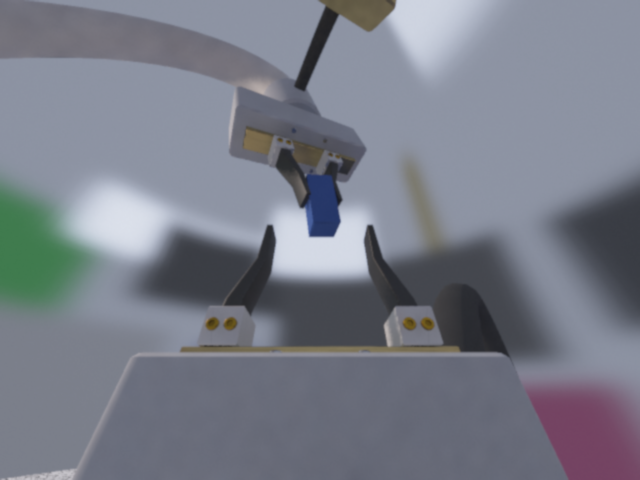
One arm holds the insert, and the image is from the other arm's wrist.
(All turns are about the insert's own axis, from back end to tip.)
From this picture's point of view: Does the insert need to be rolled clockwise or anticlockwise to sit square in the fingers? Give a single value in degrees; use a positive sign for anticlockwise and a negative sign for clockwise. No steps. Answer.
-15

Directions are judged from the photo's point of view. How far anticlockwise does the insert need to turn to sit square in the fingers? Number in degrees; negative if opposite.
-15

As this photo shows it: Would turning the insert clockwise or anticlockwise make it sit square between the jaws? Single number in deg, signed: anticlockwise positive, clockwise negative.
-15

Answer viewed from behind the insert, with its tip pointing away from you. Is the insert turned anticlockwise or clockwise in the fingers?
clockwise
